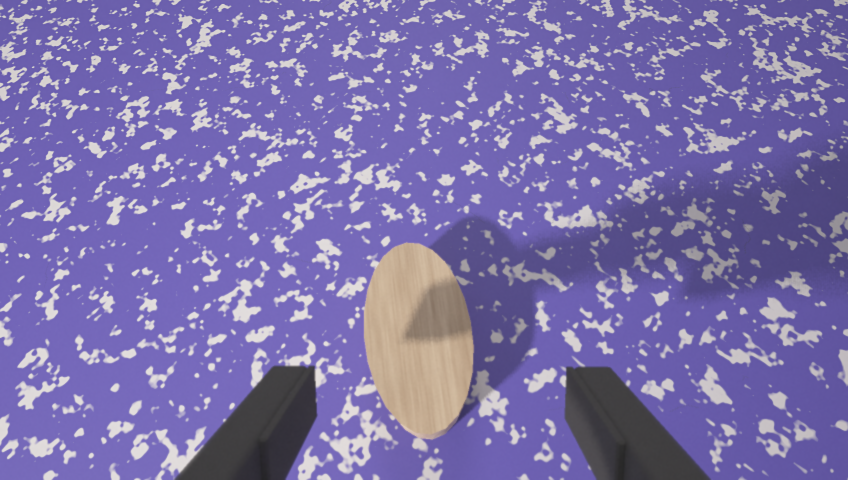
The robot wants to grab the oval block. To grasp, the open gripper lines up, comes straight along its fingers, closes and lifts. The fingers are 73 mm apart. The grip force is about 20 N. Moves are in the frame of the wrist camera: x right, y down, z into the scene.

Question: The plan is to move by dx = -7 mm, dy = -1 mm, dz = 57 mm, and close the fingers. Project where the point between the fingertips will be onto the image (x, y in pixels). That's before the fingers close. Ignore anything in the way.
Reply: [419, 343]

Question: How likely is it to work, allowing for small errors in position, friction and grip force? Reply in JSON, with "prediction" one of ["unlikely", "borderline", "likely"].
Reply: {"prediction": "likely"}

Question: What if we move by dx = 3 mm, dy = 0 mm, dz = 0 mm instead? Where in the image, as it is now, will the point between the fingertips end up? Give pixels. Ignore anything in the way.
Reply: [451, 390]

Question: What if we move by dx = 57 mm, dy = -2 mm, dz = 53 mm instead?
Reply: [574, 344]
